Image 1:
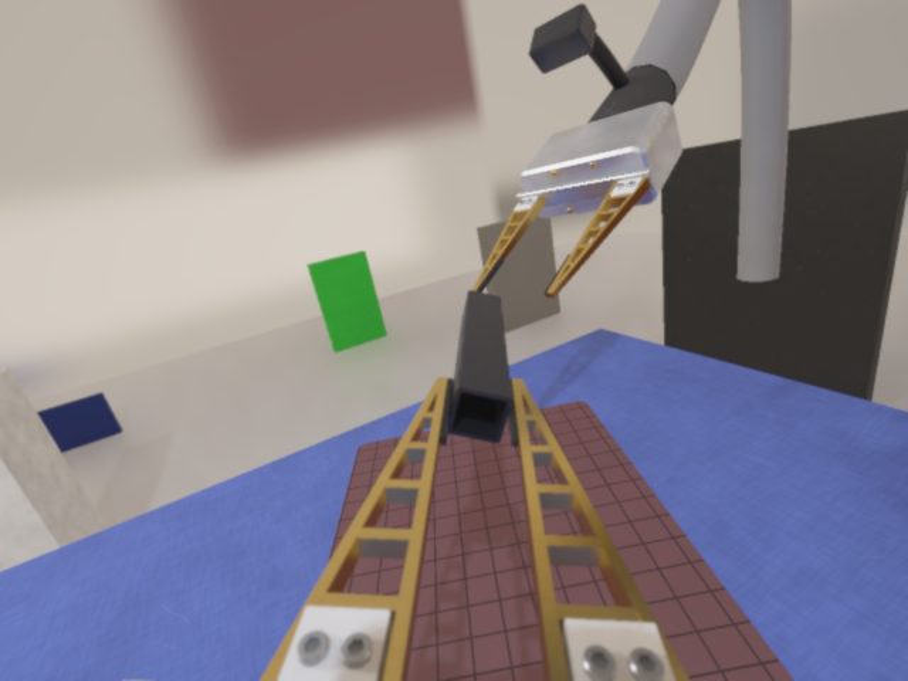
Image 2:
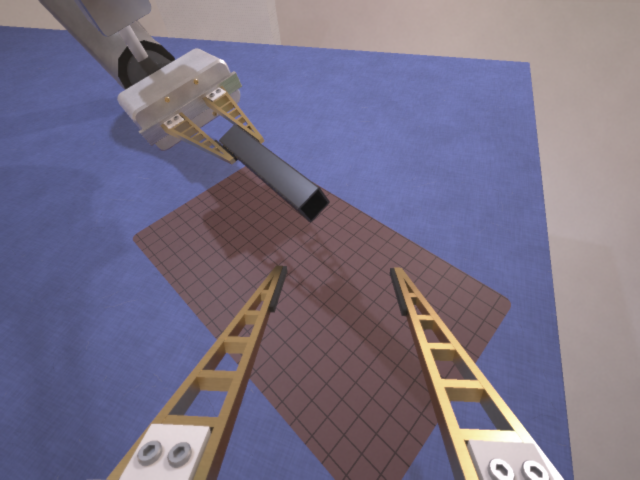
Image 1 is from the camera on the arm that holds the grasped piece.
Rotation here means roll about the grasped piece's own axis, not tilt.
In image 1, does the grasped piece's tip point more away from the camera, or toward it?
away

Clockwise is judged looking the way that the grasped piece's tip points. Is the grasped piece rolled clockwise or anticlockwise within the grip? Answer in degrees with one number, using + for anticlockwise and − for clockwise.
-12

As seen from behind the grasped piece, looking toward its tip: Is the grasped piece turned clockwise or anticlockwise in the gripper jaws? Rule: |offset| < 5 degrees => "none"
clockwise

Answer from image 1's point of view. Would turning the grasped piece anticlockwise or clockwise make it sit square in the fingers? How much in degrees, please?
12 degrees anticlockwise
